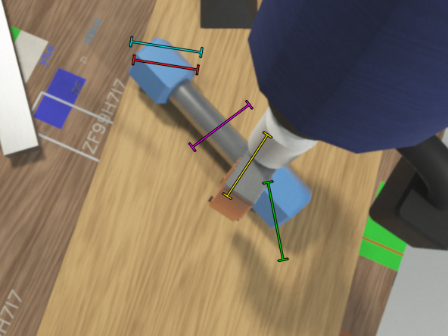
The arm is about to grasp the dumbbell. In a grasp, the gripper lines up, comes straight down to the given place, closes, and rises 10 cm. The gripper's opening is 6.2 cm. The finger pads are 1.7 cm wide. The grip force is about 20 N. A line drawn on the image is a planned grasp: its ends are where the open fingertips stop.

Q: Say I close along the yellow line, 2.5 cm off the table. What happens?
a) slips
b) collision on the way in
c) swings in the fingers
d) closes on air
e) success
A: a
